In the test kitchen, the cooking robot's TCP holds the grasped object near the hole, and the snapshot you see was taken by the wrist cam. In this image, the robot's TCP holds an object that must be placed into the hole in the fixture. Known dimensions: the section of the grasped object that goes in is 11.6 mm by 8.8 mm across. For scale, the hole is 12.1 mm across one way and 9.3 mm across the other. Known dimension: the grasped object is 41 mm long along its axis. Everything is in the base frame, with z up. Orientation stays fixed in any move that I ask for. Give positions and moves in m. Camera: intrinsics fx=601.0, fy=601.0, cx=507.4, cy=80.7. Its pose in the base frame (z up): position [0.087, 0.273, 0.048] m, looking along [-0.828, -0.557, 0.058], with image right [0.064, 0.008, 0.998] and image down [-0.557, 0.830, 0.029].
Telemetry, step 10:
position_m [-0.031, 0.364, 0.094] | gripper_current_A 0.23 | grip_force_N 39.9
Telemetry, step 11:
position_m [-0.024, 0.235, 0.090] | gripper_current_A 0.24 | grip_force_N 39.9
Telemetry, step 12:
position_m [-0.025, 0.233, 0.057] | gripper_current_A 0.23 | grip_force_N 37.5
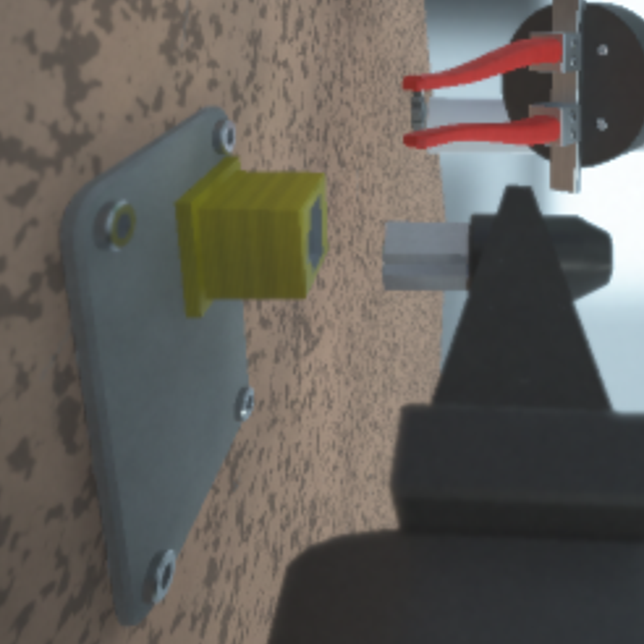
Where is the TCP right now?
[-0.025, 0.233, 0.057]
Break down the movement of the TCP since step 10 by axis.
[0.006, -0.131, -0.037]
